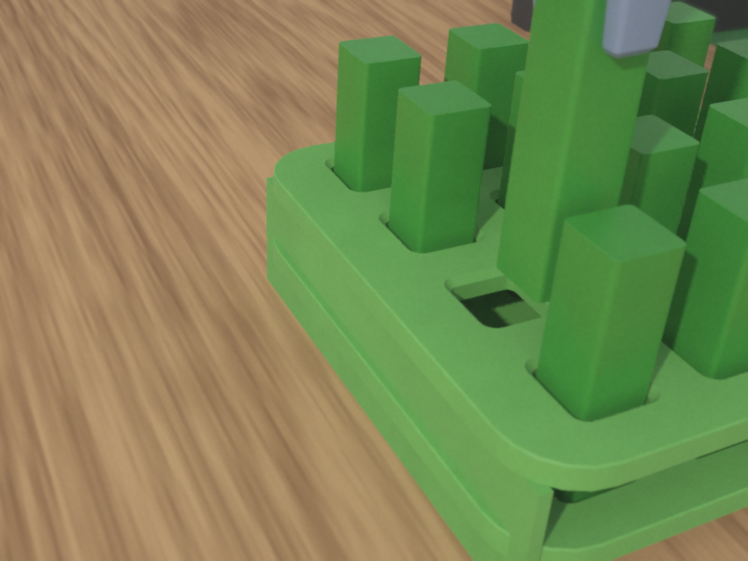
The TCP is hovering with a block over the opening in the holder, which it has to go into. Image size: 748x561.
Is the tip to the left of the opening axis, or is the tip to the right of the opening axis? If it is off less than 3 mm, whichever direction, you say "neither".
right
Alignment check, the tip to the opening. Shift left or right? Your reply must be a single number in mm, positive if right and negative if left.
-8
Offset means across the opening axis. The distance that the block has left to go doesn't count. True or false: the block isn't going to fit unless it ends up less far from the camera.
False
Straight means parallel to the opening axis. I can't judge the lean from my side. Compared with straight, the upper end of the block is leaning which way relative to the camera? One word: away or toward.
away
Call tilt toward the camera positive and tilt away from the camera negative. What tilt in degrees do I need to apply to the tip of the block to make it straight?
-2.4°
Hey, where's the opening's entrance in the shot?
(503, 294)
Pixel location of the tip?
(547, 277)
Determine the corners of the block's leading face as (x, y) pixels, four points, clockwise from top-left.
(493, 265), (557, 253), (603, 289), (537, 304)
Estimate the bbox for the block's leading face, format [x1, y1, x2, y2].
[493, 253, 603, 304]
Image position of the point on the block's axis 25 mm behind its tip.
(568, 162)
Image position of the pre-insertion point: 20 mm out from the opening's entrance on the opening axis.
(515, 213)
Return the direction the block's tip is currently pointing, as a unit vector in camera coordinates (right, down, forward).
[-0.06, 0.86, 0.51]
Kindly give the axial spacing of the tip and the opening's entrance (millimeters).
12
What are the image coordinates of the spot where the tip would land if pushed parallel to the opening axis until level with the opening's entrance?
(539, 325)
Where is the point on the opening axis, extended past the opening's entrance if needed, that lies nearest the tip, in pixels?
(510, 247)
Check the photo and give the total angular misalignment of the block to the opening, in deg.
2.4
